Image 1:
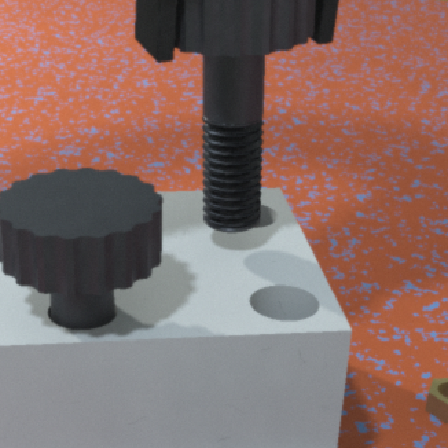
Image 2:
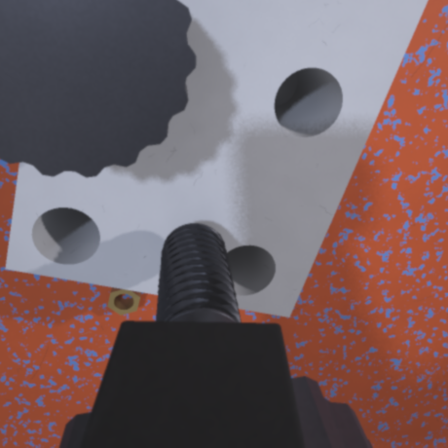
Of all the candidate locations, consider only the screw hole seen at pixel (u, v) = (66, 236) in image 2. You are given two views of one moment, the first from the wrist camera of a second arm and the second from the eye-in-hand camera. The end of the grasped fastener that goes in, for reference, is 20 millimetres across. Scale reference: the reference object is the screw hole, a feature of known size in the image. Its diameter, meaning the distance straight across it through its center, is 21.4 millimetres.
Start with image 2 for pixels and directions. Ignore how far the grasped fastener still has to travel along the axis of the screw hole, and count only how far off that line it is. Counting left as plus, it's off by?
-40 mm
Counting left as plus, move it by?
40 mm
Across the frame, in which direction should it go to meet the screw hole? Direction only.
left
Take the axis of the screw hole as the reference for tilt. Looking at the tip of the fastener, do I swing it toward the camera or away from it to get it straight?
Toward
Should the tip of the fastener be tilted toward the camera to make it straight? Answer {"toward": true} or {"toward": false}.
{"toward": true}
